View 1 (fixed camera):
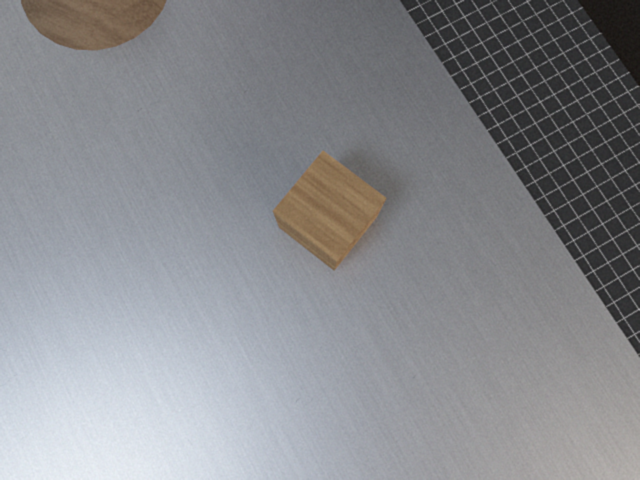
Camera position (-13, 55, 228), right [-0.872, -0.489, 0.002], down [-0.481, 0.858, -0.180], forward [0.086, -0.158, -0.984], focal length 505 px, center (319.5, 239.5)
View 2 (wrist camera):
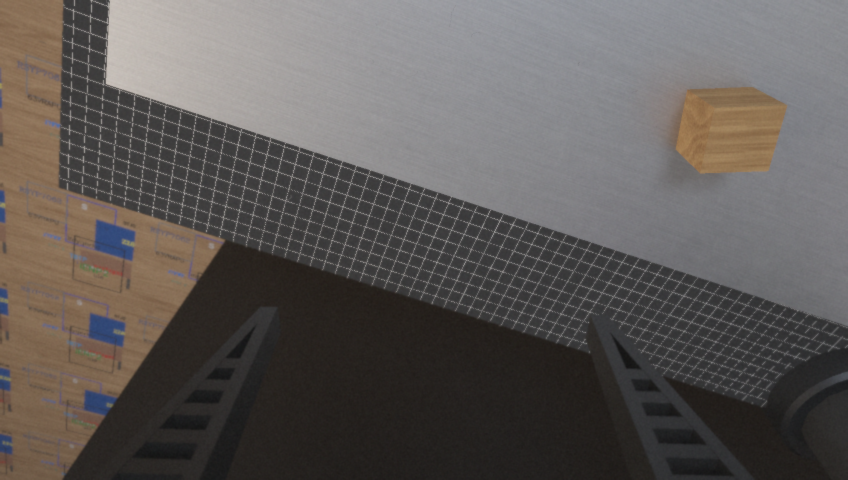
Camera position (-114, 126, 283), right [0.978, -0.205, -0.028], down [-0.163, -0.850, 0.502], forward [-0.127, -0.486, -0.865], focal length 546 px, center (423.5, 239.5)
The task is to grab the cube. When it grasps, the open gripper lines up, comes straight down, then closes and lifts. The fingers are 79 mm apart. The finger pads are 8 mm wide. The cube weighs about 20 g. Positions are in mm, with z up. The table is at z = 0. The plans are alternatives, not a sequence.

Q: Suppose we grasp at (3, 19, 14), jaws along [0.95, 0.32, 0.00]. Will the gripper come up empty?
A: No

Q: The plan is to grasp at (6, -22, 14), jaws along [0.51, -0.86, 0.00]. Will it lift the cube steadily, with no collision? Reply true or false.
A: false

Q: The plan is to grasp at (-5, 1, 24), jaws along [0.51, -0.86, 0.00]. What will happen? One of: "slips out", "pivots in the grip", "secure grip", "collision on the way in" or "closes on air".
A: slips out

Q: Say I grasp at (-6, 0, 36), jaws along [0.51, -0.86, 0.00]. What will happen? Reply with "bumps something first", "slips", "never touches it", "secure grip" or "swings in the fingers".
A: never touches it

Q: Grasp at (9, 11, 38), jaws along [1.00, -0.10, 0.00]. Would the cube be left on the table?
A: Yes.

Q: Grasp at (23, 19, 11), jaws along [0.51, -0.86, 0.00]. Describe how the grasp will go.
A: It slips out as the fingers close.

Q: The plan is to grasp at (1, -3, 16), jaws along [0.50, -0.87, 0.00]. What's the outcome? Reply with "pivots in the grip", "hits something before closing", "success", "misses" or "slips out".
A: slips out

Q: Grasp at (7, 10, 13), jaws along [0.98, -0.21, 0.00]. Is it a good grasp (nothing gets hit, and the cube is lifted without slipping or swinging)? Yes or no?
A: Yes
